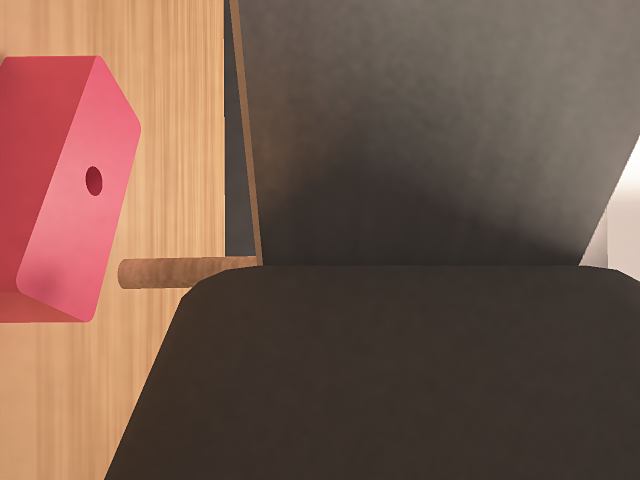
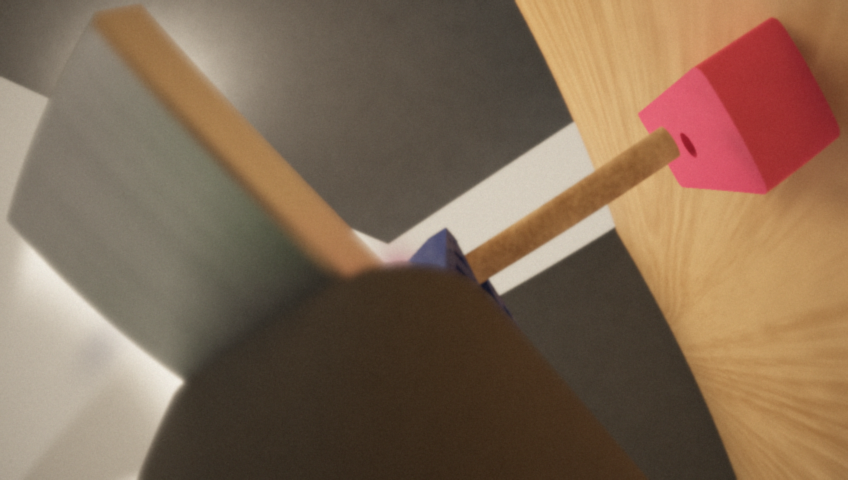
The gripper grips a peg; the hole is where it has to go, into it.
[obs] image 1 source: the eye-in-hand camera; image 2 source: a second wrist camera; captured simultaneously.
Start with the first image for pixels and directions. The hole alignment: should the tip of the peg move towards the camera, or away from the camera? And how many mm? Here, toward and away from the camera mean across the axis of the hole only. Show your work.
The first image: tip at (125, 273), hole at (94, 181)
The second image: tip at (670, 141), hole at (688, 145)
Let g be the gap along the axis, d the offset away from the first image's camera, and s the offset downward in the first image
s ≈ 20.9 mm
In the first image it looks 4.3 mm out along the axis: 0.87 g + 0.49 d - 0.06 s = 4.3
In the second image it looks -2.5 mm across the axis (down is positive): -0.92 d - 0.38 s = -2.5
Solving: g = 9.7 mm, d = -5.9 mm
Answer: Away, 5.9 mm
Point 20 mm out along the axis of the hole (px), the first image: (180, 180)
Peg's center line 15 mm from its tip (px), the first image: (193, 272)
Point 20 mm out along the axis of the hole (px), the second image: (622, 188)
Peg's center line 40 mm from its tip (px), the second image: (496, 254)
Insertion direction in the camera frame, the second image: [0.79, -0.51, -0.34]
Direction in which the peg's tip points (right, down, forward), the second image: [0.78, -0.52, -0.34]
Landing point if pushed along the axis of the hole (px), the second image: (708, 116)
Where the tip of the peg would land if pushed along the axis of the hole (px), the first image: (80, 274)
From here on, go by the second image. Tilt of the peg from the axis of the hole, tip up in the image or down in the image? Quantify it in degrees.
Up, 1°
